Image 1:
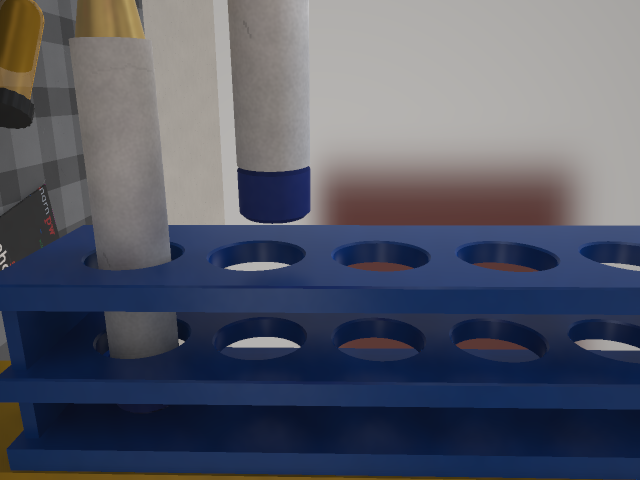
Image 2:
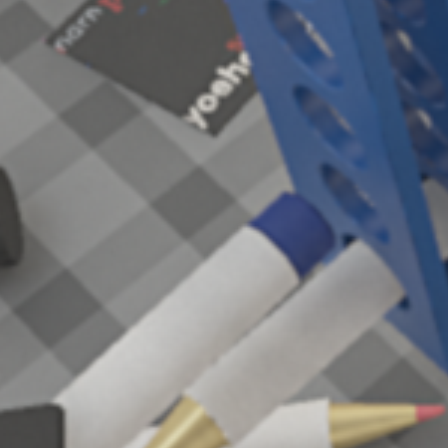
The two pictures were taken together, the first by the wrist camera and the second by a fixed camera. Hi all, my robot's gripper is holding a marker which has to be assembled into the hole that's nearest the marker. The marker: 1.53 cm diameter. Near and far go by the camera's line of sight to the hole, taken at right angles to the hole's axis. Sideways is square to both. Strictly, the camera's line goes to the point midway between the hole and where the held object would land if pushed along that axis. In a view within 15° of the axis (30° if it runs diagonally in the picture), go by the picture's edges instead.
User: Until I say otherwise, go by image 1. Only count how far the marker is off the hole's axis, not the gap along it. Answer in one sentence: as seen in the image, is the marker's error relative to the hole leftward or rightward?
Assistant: Its error is rightward.
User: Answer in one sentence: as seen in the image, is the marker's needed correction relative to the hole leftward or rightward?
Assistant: Its needed correction is leftward.
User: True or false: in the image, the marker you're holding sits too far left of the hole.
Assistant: False
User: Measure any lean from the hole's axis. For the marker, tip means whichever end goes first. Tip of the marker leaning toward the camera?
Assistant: No
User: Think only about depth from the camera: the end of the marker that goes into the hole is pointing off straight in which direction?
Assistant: Away from the camera
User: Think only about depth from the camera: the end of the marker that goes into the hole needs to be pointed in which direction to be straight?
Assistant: Toward the camera
